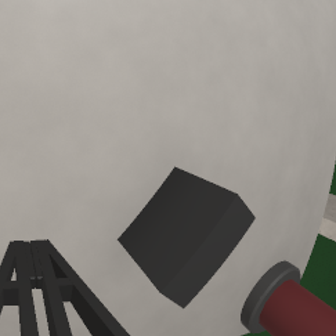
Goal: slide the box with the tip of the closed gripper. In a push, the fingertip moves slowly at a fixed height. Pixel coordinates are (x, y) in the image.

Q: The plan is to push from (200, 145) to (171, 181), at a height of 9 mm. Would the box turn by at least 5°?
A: Yes
